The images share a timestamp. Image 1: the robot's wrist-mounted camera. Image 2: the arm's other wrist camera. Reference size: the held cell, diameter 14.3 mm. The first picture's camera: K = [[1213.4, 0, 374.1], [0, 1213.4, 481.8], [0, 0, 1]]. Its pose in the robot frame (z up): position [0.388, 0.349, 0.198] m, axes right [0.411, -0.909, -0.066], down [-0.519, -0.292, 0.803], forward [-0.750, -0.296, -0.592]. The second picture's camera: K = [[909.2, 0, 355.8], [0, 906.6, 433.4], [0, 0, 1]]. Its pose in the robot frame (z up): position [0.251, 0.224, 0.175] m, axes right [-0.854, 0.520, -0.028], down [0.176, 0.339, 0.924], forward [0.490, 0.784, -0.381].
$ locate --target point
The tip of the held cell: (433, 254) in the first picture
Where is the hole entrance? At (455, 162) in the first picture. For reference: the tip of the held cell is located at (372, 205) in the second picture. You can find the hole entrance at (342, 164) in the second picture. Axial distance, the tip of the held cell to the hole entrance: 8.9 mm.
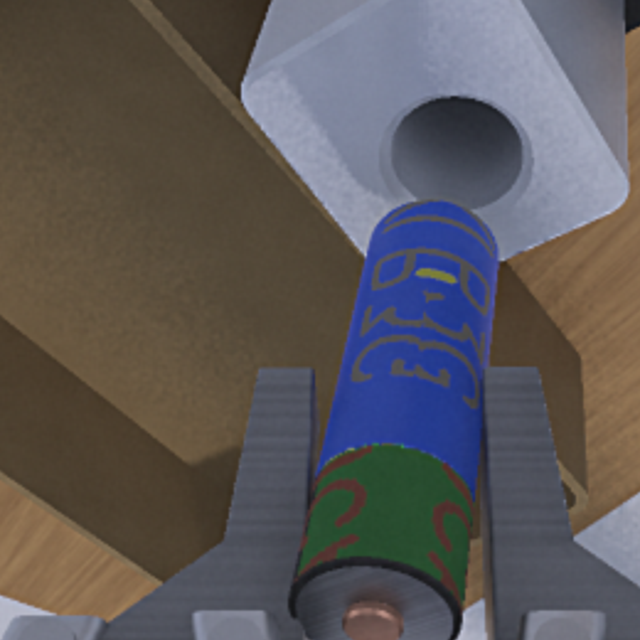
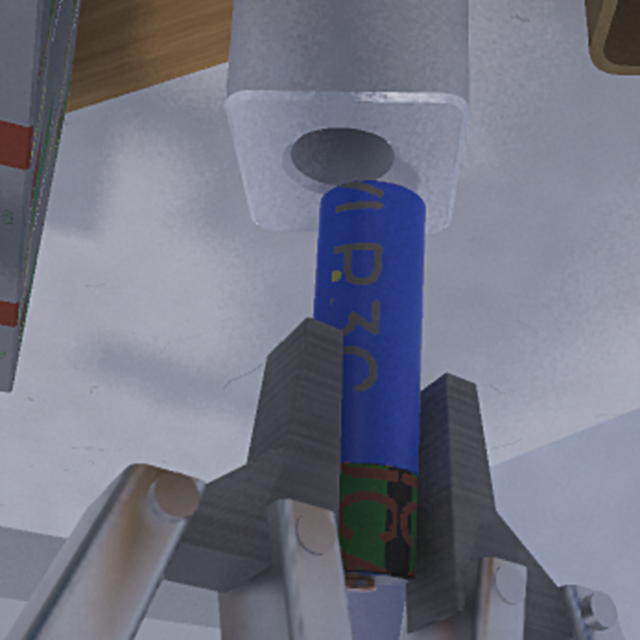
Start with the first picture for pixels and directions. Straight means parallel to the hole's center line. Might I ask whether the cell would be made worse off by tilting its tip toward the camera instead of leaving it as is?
No

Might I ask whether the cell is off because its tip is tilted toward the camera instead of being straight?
No

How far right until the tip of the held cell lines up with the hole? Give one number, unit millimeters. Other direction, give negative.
1.0

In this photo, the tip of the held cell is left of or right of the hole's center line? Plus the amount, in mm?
1.0 mm left

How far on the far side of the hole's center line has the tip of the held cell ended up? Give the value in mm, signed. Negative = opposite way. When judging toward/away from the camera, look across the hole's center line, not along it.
5.9

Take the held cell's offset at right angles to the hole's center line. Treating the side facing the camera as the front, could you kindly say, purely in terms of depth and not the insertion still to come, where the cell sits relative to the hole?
Behind it

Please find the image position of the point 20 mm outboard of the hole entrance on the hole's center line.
(440, 278)

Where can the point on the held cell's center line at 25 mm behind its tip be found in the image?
(408, 409)

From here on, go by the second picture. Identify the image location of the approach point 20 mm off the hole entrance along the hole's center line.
(337, 292)

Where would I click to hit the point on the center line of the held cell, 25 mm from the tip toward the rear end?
(364, 382)

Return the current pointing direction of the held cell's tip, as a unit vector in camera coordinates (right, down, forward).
[0.05, -0.97, 0.25]

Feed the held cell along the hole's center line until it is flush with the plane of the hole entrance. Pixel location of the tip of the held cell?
(374, 148)

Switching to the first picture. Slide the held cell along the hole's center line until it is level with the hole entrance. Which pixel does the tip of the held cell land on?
(440, 205)
